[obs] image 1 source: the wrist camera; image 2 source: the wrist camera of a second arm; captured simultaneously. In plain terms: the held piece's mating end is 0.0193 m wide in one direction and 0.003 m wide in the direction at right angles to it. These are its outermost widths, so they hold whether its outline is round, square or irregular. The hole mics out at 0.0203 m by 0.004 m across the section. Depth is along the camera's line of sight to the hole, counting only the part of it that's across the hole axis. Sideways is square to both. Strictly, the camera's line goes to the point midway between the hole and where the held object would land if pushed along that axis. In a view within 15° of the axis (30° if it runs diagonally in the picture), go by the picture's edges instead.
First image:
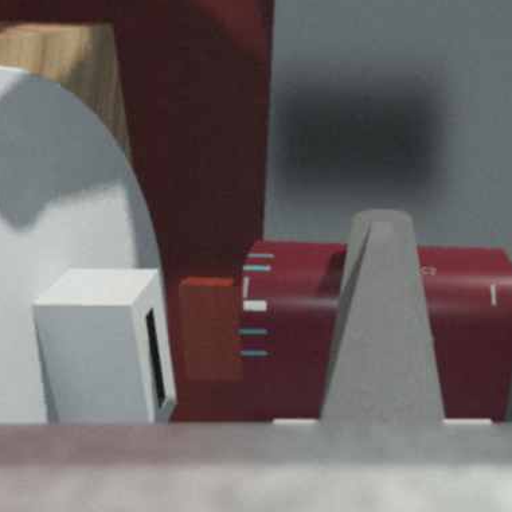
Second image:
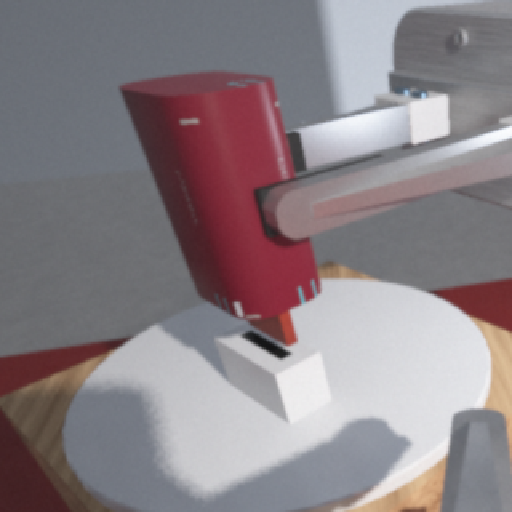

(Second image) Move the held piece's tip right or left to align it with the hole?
Left

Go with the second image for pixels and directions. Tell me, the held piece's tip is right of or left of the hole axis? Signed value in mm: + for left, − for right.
-2.6

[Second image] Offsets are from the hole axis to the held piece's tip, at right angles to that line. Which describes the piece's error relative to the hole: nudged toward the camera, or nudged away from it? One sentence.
It's nudged toward the camera.

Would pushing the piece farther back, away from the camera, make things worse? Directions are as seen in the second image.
No

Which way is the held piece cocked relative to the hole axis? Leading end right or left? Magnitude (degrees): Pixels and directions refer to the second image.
Right, 1°

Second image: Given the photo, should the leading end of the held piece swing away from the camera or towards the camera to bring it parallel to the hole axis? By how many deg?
Away, 1°
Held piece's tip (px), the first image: (184, 329)
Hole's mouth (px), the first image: (156, 359)
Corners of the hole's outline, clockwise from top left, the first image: (152, 306), (165, 397), (159, 410), (145, 316)
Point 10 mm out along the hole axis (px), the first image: (209, 359)
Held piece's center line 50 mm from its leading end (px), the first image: (457, 336)
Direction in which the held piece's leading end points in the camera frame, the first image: [-1.00, -0.03, -0.03]
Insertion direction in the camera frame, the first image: [-1.00, -0.02, -0.01]
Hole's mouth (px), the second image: (265, 344)
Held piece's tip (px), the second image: (272, 333)
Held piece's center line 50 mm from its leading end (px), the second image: (208, 124)
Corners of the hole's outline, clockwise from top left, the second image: (238, 335), (251, 330), (293, 353), (280, 360)
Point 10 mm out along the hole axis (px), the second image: (255, 312)
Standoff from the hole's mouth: 5.9 mm
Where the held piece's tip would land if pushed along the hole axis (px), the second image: (278, 352)
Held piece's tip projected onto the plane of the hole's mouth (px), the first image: (151, 328)
